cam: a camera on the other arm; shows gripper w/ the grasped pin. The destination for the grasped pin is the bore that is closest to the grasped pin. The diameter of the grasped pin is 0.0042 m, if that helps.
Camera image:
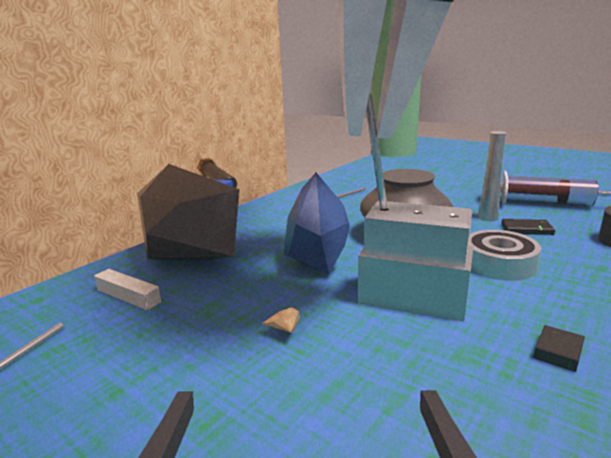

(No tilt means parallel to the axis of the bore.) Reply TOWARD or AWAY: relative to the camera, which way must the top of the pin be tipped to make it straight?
AWAY
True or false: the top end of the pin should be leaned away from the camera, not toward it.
True
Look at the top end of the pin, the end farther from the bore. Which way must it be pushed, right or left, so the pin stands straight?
Right
